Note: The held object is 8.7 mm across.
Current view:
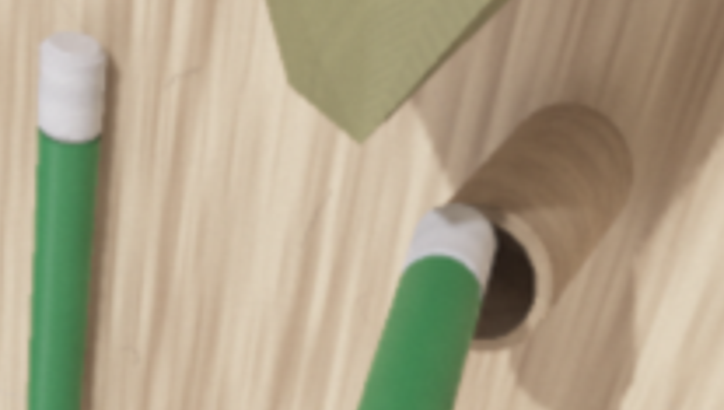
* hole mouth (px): x=478, y=281
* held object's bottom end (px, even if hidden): x=454, y=239
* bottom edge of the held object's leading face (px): x=452, y=268
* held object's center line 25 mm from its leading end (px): x=418, y=364
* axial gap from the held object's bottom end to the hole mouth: 3 mm
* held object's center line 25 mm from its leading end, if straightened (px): x=364, y=341
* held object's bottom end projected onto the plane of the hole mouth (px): x=463, y=229
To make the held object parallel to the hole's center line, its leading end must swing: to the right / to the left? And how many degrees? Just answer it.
right, 12.6°
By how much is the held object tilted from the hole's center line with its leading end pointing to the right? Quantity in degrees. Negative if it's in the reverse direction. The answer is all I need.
-12.6
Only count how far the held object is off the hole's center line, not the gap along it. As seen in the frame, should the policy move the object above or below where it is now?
Below
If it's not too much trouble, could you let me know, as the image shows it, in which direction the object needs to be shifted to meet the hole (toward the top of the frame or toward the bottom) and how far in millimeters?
Toward the bottom of the frame, 5 mm
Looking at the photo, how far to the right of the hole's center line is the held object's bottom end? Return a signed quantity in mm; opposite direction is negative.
-2
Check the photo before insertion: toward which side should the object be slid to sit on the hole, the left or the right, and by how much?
The right, 2 mm
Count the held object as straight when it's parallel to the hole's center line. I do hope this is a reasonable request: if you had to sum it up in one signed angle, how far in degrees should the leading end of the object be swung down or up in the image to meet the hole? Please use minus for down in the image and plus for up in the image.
-3.4°
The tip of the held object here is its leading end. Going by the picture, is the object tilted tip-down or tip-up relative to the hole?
tip-up
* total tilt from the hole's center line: 13.1°
